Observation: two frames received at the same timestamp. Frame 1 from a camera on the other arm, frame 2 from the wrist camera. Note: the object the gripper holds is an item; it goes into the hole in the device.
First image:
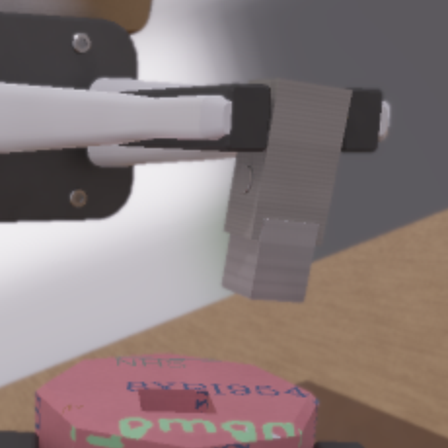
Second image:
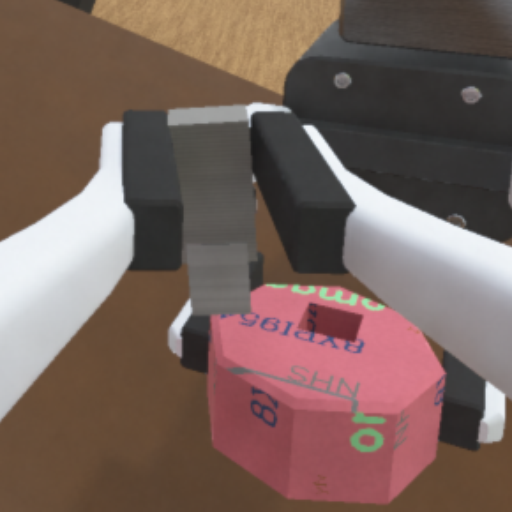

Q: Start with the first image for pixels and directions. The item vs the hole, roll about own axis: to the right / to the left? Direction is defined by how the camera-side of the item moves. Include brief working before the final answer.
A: Across its tip, its midline runs from (236, 293) to (286, 297)
Matched to the hole, that would run from (233, 291) to (289, 298)
So it's rolled about 19° to the right
Answer: Right

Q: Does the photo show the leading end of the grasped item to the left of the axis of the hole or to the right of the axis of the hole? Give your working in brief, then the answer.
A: Tip at (261, 295), hole at (175, 400)
Gap along the axis ≈ 10.1 mm
Pushed straight in, it lands at (255, 362)
Its miss has a component of 76.2 px to the right
Scale that way ≈ 7.46 px/mm
Offset = 76.2 / 7.46 = 10.2 mm
Answer: Right

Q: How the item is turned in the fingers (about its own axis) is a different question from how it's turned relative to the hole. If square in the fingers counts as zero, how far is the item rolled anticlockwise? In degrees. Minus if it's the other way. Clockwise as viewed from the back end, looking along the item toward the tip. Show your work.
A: Across its tip, its midline runs from (236, 293) to (286, 297)
Square in the fingers, that would run from (237, 294) to (284, 296)
So it's rolled about 5° clockwise
Answer: -5

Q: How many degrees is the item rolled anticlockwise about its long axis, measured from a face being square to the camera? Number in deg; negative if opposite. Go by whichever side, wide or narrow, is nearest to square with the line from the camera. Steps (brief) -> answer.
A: Across its tip, its midline runs from (236, 293) to (286, 297)
Square to the camera, that would run from (232, 290) to (290, 299)
So it's rolled about 32° anticlockwise
Answer: 32

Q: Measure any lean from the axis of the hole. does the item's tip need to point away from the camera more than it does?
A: yes

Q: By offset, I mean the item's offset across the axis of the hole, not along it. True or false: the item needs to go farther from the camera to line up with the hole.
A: False

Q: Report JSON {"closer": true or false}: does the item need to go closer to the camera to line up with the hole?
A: {"closer": true}

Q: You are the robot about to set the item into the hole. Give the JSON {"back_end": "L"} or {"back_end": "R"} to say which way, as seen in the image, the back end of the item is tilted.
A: {"back_end": "R"}
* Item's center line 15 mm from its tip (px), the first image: (280, 189)
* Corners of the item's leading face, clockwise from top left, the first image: (222, 287), (271, 291), (301, 303), (250, 299)
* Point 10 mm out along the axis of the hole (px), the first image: (180, 323)
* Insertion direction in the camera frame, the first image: [-0.02, 0.96, 0.27]
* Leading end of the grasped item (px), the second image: (220, 300)
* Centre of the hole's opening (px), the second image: (330, 321)
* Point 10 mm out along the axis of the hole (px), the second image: (335, 266)
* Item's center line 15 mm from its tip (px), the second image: (214, 207)
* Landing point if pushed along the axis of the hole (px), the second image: (218, 359)
